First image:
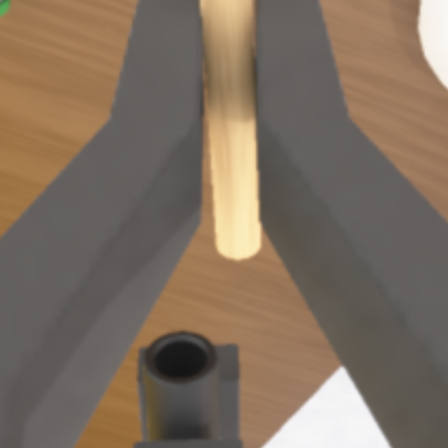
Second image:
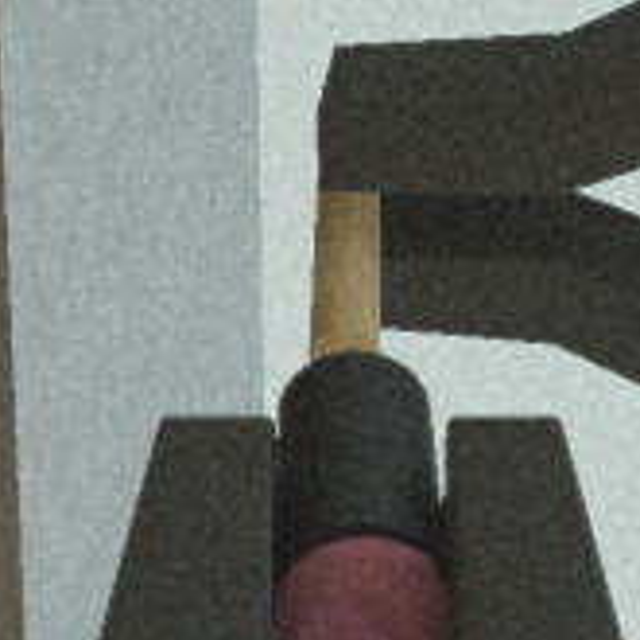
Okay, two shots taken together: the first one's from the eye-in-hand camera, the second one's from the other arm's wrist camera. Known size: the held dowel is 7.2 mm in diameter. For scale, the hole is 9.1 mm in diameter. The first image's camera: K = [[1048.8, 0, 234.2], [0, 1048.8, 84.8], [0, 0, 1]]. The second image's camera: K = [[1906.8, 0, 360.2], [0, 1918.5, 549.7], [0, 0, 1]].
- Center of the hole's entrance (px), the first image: (180, 356)
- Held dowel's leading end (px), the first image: (238, 243)
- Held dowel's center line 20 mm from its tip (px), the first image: (233, 145)
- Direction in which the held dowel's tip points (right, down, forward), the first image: [0.04, 0.84, 0.55]
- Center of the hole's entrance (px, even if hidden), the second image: (354, 414)
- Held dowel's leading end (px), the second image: (344, 361)
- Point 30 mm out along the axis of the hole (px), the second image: (346, 244)
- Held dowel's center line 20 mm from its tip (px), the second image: (346, 256)
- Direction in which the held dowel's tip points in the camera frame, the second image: [-0.01, 0.64, -0.77]
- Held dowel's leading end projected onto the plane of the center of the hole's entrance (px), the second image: (350, 511)
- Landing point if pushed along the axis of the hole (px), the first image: (239, 353)
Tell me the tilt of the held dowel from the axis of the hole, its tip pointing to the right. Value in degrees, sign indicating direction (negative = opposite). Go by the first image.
2
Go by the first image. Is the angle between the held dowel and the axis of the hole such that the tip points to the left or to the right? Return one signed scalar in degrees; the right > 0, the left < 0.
2
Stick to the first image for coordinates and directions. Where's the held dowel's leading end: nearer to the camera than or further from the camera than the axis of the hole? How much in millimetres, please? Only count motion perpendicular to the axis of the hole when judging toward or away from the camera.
0.3 mm further
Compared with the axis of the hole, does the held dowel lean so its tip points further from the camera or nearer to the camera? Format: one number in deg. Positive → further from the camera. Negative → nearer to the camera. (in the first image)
2
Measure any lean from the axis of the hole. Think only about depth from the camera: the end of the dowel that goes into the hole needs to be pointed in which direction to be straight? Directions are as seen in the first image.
Toward the camera
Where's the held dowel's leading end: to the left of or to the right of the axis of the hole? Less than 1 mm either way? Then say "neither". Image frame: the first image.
Right
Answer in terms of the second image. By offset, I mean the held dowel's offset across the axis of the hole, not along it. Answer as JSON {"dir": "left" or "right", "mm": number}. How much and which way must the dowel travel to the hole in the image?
{"dir": "right", "mm": 0.7}
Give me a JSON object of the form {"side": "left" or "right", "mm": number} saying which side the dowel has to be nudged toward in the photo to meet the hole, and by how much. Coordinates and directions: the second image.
{"side": "right", "mm": 0.7}
